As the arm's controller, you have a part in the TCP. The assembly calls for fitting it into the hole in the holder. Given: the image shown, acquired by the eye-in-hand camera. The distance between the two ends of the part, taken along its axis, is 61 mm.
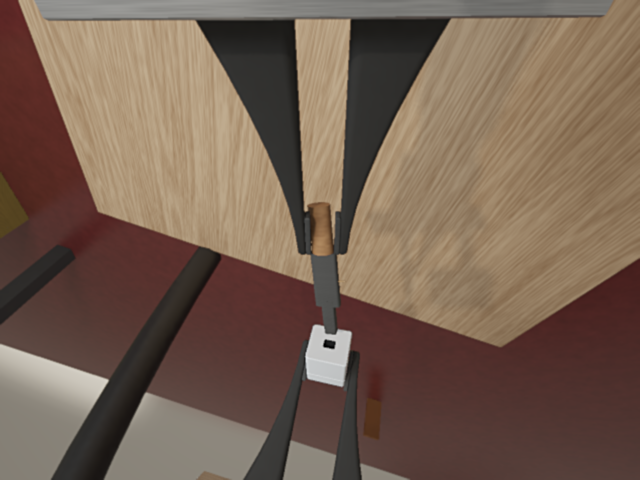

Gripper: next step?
Tilt the part's back end 6 degrees right and 21 degrees toward the camera, pivoting on its leading end. Move the part 0.7 mm left and 2.5 mm toward the camera. Then guide it straight in.
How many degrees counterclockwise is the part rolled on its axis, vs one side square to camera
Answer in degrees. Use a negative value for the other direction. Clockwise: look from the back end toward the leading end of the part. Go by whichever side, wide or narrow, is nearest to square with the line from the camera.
-17
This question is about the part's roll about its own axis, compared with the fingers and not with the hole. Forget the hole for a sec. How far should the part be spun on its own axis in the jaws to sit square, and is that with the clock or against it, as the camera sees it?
14 degrees against the clock
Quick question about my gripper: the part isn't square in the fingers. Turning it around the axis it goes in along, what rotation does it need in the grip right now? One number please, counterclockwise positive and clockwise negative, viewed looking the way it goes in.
14°
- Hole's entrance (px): [329, 344]
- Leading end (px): [331, 331]
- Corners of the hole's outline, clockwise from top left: [324, 338], [336, 341], [334, 349], [322, 347]
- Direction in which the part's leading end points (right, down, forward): [0.10, 0.92, 0.38]
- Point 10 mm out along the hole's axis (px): [329, 333]
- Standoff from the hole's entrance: 7.2 mm
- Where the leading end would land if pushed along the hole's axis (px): [331, 339]
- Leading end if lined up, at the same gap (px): [329, 336]
